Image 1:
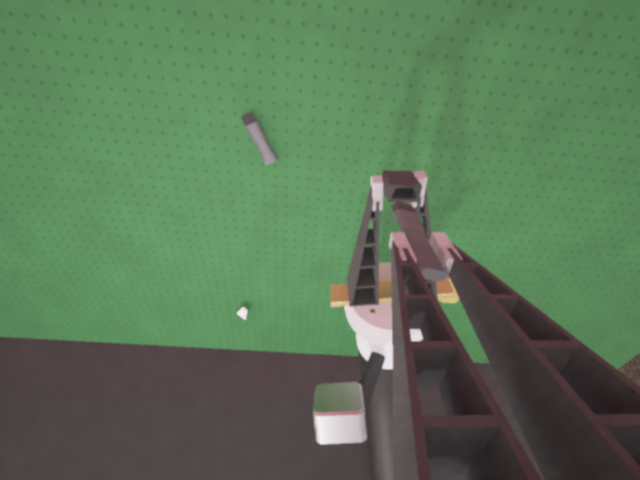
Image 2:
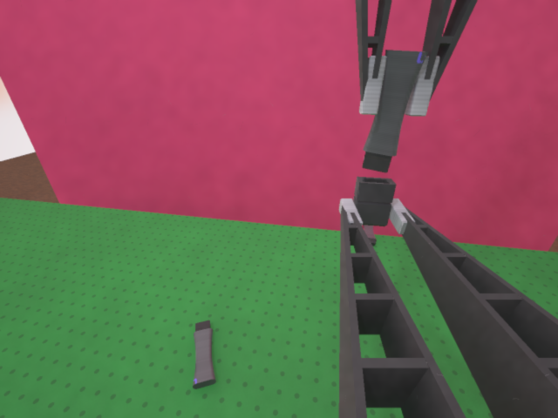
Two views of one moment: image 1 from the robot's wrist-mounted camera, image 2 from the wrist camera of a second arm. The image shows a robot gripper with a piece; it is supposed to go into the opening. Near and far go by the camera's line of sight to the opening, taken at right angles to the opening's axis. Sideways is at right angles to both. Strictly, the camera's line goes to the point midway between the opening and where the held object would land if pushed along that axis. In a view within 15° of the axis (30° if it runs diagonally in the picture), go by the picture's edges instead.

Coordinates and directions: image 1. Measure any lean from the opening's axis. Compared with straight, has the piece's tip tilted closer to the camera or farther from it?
Closer to the camera.
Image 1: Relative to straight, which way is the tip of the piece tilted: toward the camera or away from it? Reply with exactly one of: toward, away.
toward
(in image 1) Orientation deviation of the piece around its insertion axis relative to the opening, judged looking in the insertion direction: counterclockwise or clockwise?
clockwise
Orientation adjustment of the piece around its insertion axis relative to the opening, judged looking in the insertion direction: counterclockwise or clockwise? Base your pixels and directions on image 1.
counterclockwise
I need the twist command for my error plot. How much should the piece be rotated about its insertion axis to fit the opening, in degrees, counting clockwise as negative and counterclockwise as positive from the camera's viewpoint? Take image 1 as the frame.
17°
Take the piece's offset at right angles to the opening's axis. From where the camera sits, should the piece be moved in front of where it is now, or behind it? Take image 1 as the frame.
in front
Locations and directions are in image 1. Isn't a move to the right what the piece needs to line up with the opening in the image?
Yes
